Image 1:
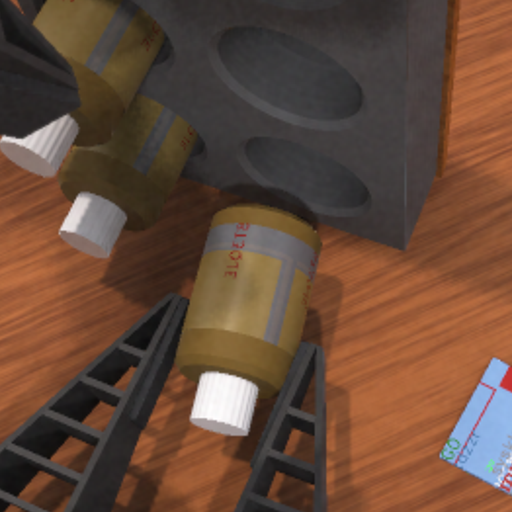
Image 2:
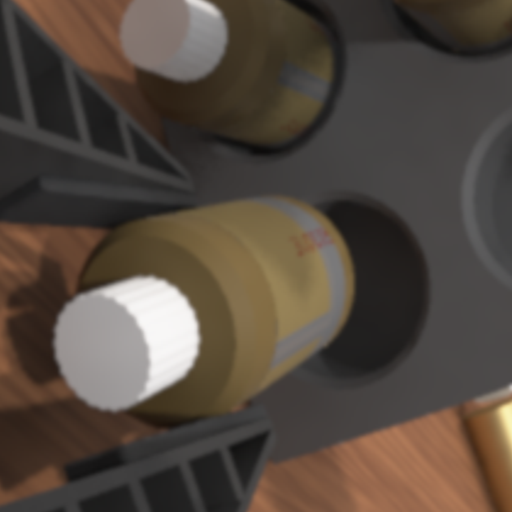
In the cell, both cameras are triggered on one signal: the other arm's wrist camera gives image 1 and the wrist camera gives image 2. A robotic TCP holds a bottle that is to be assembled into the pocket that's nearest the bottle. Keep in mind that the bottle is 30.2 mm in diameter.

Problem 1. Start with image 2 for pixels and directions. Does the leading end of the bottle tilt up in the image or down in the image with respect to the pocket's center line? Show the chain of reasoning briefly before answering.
Leading end at [279, 276]
50 mm back along its center line: [127, 341]
If it were straight, that would be at [105, 280]
The difference has a component of 61.1 px down in the image
At about 7.68 px/mm, that's 61.1 / 7.68 = 8.0 mm
Its back end leans asin(8.0 / 50) = 9° that way, so its leading end points up in the image
Answer: up
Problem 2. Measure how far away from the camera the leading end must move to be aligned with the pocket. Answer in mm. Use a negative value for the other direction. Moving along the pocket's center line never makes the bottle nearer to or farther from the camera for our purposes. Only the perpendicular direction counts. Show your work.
Image 2: leading end at [279, 276], pocket at [334, 290]
Image 1: leading end at [268, 226], pocket at [303, 178]
Let g be the gap along the axis, d the offset away from image 2's camera, and s the offset downward in image 2
s ≈ -3.0 mm
In image 2 it looks 10.0 mm out along the axis: 0.4 g + 0.92 d + 0.02 s = 10.0
In image 1 it looks 15.5 mm out along the axis: 0.92 g + 0.4 d + 0.02 s = 15.5
Solving: g = 15.0 mm, d = 4.4 mm
Answer: -4.4
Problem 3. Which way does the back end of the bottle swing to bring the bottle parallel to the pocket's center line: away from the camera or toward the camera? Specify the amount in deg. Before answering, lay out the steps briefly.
If it were straight, the bottle would be seen about 28° from end-on
It's seen about 26° from end-on
Its back end leans 28 - 26 = 2° toward the camera, so its leading end points away from the camera
Answer: away, 2 deg
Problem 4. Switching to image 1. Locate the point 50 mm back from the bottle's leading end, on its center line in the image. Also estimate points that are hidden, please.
[224, 404]
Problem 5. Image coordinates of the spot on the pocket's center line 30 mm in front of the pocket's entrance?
[259, 275]
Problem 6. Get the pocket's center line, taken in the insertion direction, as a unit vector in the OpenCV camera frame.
[0.35, -0.87, 0.34]
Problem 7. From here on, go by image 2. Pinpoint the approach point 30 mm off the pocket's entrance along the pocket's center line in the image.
[261, 294]
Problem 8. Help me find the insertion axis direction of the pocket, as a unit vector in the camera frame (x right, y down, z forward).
[0.31, 0.00, 0.95]
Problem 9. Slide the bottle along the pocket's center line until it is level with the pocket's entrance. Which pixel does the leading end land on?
[314, 276]
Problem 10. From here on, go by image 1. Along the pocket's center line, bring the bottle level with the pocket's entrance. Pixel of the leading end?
[290, 179]
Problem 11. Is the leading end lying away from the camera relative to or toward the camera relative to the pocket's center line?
away
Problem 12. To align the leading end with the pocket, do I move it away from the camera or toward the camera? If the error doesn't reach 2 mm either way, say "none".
toward
